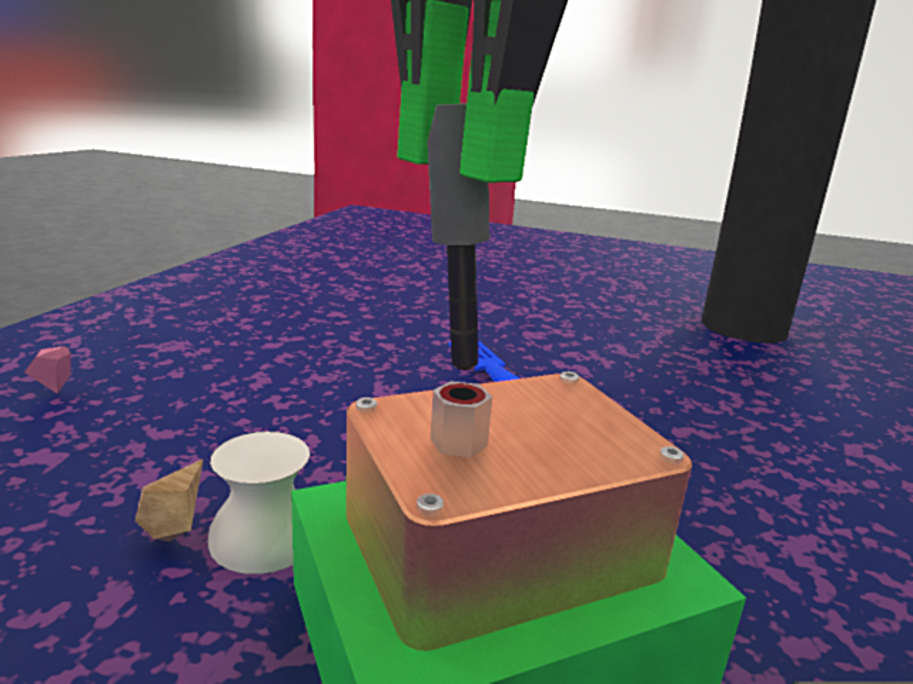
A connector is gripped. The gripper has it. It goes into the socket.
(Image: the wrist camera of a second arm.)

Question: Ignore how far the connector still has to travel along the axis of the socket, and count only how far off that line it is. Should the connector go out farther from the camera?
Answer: Yes

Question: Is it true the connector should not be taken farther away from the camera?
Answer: No

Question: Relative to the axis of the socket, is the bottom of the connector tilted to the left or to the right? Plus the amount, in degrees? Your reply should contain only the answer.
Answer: 6° right
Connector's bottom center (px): [465, 366]
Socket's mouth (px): [462, 393]
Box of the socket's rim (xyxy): [448, 387, 477, 400]
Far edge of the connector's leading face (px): [465, 362]
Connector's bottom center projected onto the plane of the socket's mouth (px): [462, 398]
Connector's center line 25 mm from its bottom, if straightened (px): [473, 261]
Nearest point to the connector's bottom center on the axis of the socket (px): [465, 361]
